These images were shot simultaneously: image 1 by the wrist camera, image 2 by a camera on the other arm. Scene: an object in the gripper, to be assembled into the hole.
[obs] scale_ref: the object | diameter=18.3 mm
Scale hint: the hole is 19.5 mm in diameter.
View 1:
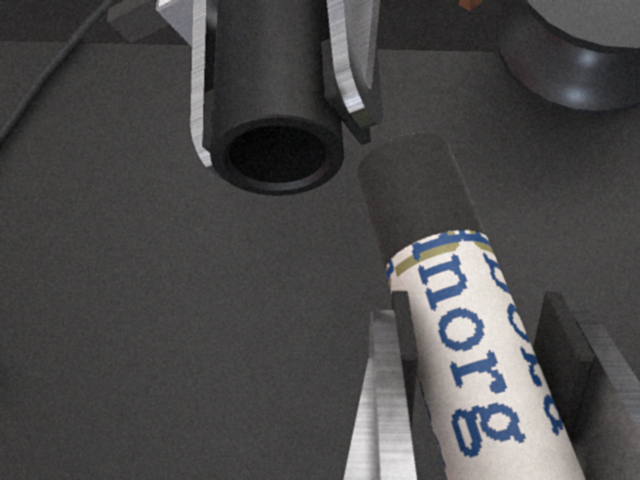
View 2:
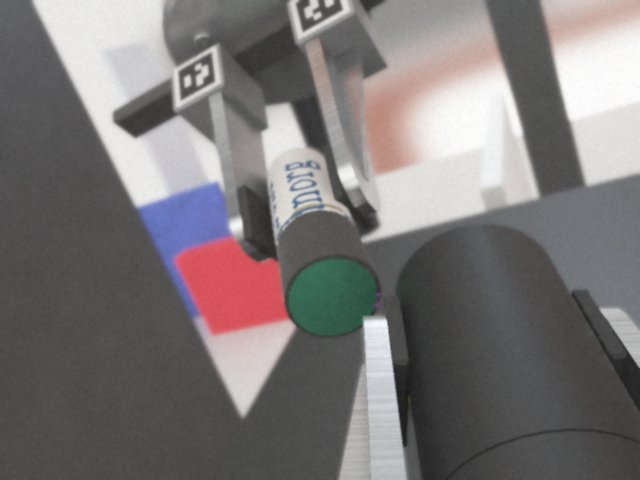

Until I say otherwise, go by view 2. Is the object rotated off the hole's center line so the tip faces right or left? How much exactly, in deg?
9.2 degrees right
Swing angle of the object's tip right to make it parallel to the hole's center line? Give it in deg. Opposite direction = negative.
-9.2
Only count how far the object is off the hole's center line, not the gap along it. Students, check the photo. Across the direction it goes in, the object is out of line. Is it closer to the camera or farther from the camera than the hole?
Farther
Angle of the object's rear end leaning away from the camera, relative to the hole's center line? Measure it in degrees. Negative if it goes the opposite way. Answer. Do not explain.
3.1
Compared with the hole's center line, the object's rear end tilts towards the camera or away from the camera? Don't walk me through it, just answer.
away
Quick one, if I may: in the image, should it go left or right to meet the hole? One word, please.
right
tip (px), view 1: (403, 163)
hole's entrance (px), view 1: (277, 160)
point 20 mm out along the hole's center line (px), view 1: (279, 247)
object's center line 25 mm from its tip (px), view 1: (444, 281)
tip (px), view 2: (333, 298)
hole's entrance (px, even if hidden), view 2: (474, 291)
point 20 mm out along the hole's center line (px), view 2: (454, 232)
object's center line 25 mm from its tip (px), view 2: (316, 239)
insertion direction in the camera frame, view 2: [-0.01, 0.51, -0.86]
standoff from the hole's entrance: 7 mm
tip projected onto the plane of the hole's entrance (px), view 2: (333, 320)
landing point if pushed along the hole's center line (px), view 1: (399, 135)
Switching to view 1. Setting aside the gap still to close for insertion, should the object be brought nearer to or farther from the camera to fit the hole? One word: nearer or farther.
farther
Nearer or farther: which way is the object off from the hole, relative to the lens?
Nearer
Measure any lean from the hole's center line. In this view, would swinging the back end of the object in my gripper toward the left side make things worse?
No
